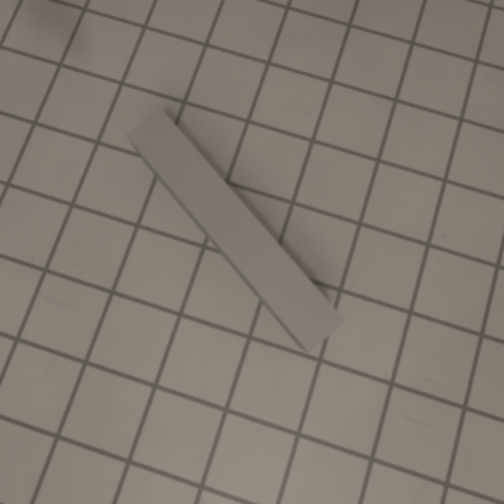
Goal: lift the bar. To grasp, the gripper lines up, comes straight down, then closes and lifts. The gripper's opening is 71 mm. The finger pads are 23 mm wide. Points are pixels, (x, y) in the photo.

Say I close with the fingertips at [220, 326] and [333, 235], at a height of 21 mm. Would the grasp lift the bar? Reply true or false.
true
